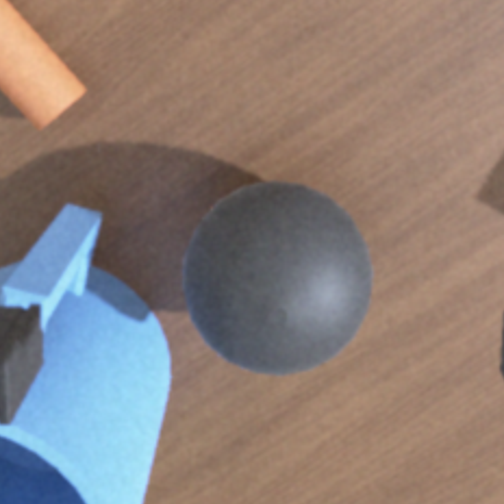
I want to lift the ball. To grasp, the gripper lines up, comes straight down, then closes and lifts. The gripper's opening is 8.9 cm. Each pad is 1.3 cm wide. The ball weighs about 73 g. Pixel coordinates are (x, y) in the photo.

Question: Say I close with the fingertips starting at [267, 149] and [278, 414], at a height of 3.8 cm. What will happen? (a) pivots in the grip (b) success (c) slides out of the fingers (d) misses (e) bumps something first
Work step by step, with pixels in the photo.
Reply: Way in: clear.
The fingers overlap it by 2.3 cm from their tips.
Width at the pads: 5.9 cm
Once gripped, the pads press on it about 10° from head-on.
Weight: about 73 g
Center of mass: [277, 276], 0.2 cm horizontally from the middle of where it's gripped
The pads can hold that.
Answer: b
